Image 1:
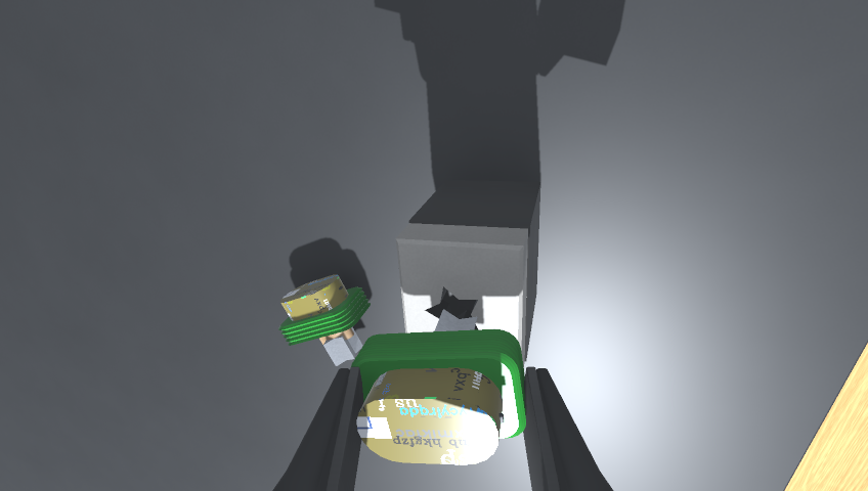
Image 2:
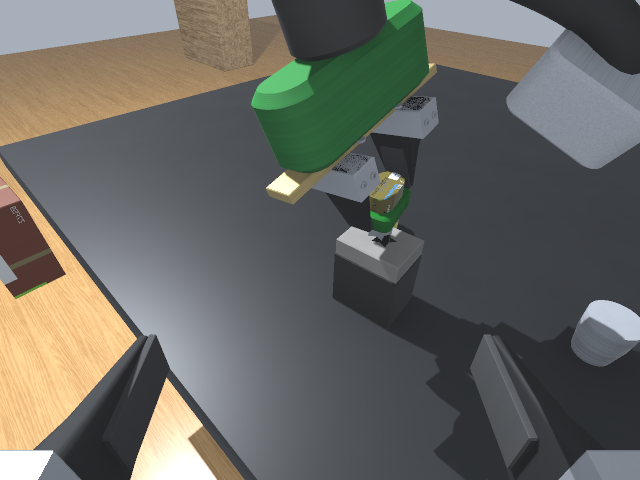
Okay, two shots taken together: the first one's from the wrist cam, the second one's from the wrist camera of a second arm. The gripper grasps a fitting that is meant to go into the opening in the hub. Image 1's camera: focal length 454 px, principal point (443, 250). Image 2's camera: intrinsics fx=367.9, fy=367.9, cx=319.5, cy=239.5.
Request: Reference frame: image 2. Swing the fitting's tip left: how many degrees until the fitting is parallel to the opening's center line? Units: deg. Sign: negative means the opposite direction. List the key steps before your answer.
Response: Tip at (379, 232)
30 mm back along its center line: (383, 198)
If it were straight, that would be at (384, 196)
The difference has a component of 0.2 px left
At about 1.55 px/mm, that's 0.2 / 1.55 = 0.1 mm
Its tail end leans asin(0.1 / 30) = 0° that way
=> 0

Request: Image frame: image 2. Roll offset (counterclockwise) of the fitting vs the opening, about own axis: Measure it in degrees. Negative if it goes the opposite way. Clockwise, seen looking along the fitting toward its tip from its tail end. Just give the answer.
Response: 8

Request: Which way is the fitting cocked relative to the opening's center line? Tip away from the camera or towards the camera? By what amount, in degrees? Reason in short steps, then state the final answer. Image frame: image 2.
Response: If it were straight, the fitting would be seen about 52° from end-on
It's seen about 49° from end-on
Its tail end leans 52 - 49 = 3° towards the camera, so its tip points away from the camera
=> 3 degrees away

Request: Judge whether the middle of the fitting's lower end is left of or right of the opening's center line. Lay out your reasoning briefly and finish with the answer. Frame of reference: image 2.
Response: Tip at (379, 232), opening at (383, 238)
Gap along the axis ≈ 5.2 mm
Pushed straight in, it lands at (378, 238)
Its miss has a component of 5.4 px left
Scale that way ≈ 1.41 px/mm
Offset = 5.4 / 1.41 = 3.8 mm
=> Left

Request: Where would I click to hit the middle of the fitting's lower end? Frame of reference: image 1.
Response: (457, 331)

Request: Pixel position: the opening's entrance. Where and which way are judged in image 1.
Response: (454, 313)

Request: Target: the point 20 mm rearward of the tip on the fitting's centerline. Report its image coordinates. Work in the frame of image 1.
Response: (443, 374)

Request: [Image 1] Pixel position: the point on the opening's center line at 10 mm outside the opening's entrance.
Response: (446, 331)

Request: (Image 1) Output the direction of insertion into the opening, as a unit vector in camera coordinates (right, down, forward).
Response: [0.26, -0.41, 0.87]

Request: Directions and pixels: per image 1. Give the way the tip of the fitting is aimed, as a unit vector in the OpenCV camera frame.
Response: [0.20, -0.39, 0.90]

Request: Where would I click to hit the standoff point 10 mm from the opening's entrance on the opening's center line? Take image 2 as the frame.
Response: (385, 227)

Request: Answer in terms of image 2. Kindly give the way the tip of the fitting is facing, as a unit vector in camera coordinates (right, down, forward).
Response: [0.01, 0.73, 0.68]

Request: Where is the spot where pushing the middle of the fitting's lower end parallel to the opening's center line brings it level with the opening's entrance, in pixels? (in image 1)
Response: (460, 322)

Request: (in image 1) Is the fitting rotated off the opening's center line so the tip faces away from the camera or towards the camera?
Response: Away

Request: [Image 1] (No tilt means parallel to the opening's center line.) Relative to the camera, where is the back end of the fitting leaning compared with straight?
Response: Toward the camera

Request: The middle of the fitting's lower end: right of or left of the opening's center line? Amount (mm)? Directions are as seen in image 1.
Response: 3.1 mm right

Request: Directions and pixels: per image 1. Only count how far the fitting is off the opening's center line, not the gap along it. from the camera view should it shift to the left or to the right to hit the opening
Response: to the left
